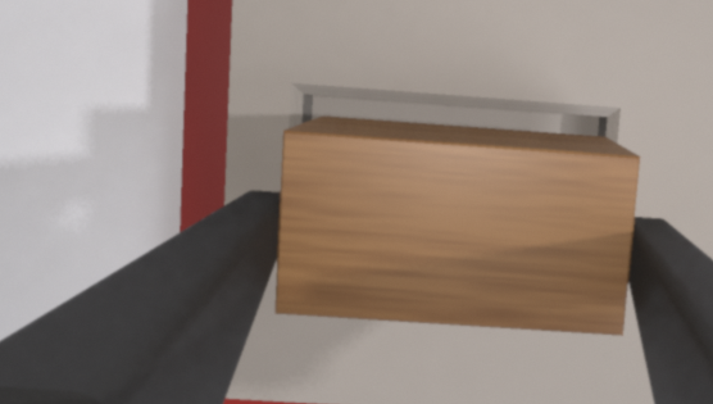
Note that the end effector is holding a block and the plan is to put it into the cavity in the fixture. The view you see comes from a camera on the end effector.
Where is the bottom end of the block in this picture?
(459, 199)

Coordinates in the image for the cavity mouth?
(450, 193)

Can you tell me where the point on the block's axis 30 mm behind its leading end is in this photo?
(457, 231)

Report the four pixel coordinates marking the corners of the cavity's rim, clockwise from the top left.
(301, 94), (609, 117), (593, 287), (292, 268)

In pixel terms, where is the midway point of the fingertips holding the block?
(458, 218)

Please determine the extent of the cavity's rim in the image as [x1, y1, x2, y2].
[292, 94, 609, 287]

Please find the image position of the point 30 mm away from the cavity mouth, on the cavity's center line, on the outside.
(445, 223)

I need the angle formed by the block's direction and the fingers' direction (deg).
15 degrees

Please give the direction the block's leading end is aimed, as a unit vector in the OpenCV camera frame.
[-0.04, -0.12, 0.99]

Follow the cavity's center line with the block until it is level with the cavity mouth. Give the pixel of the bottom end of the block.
(460, 195)

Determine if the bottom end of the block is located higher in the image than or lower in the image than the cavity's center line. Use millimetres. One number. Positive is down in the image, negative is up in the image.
0.5

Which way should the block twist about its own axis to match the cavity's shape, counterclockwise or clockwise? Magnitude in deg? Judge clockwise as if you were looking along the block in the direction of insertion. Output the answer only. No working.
0 degrees

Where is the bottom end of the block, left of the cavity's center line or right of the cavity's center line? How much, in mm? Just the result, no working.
Right, 1.8 mm

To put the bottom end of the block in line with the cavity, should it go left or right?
Left
